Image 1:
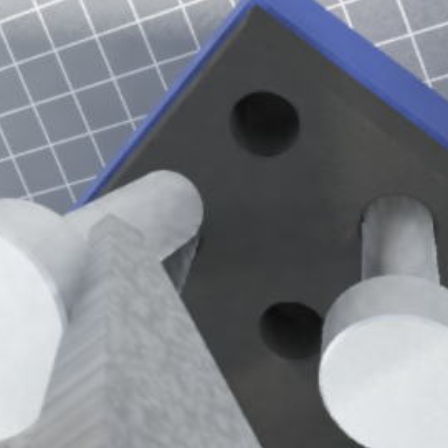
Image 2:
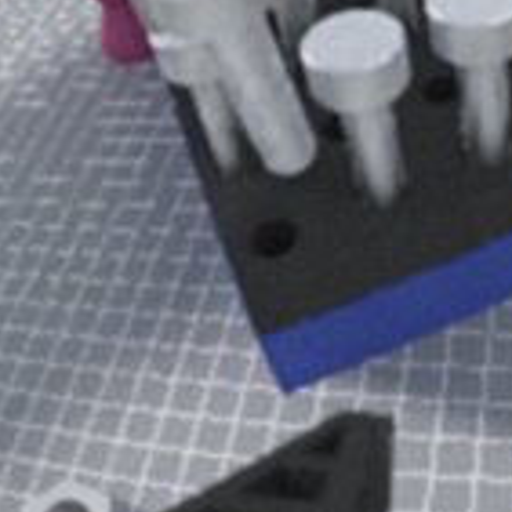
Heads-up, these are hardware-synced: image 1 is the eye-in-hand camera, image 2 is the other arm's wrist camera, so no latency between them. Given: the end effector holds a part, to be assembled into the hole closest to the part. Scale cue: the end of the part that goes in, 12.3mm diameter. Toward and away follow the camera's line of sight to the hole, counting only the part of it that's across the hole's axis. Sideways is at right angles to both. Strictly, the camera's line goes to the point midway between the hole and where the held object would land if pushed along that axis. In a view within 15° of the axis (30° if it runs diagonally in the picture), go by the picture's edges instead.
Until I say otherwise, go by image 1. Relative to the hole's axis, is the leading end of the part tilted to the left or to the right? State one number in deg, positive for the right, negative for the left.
+11
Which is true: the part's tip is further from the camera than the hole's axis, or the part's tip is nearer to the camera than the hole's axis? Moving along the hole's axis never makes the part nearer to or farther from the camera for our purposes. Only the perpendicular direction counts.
further
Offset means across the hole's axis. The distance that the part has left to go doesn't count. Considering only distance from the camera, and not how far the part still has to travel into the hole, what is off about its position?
It is too far from the camera
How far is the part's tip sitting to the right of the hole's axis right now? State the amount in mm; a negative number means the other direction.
-10.7
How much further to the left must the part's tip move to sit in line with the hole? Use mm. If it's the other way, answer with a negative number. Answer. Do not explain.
-10.7
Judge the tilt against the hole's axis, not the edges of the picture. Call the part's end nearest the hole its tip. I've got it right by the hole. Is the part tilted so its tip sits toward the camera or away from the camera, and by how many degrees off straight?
Tip away from the camera, 11°
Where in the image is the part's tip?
[166, 208]
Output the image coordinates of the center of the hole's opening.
[263, 125]
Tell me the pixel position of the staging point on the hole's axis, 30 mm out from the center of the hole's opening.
[244, 192]
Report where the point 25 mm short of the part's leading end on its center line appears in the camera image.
[110, 242]
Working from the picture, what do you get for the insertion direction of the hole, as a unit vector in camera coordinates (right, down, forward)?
[0.30, -0.26, 0.92]
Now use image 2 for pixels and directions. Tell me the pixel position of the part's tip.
[289, 150]
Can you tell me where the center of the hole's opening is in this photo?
[272, 236]
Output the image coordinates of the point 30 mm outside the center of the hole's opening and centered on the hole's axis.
[242, 151]
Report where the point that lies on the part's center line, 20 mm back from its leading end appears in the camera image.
[265, 99]
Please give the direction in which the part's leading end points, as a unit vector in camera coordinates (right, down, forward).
[0.08, 0.50, 0.86]
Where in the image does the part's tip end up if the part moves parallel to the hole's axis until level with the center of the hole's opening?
[317, 243]
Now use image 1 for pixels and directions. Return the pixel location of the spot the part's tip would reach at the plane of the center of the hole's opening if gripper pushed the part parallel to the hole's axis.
[199, 134]
